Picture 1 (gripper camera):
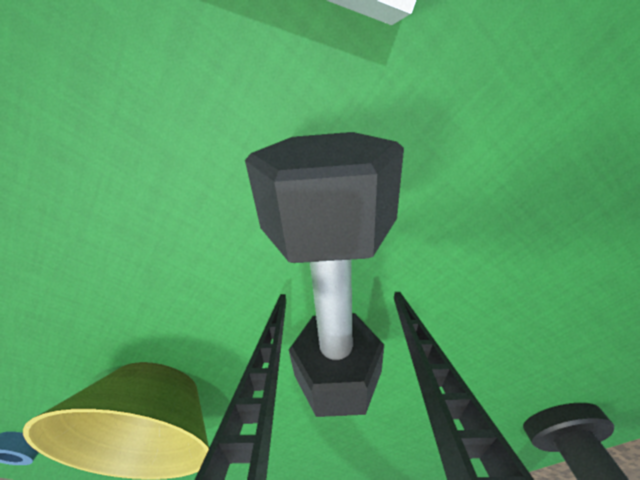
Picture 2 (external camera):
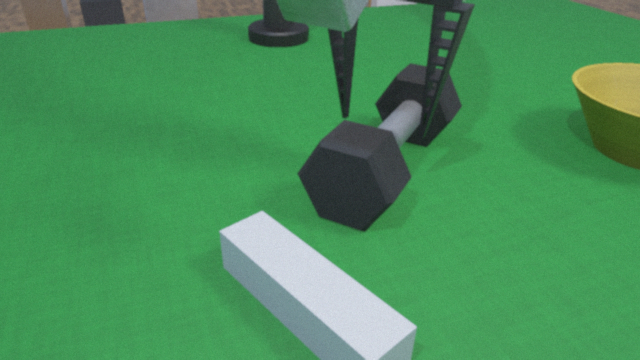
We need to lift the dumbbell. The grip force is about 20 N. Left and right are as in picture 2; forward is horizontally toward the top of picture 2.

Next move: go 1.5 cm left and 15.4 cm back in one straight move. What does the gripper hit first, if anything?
The dumbbell
